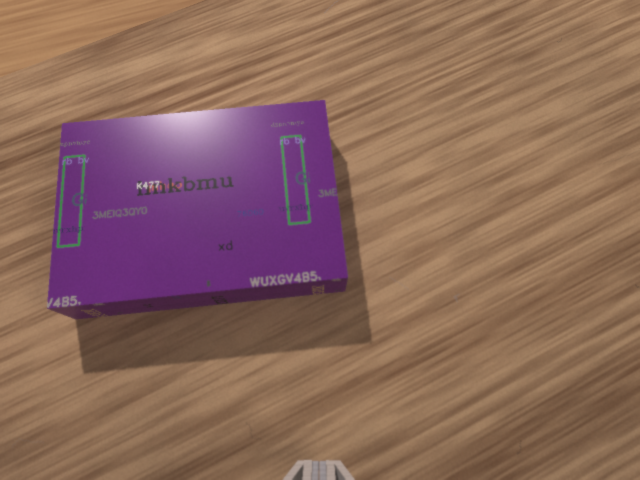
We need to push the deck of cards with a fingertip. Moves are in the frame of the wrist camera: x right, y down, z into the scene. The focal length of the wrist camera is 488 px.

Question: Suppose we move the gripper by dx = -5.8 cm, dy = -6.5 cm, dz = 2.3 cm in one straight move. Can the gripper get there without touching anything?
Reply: No.
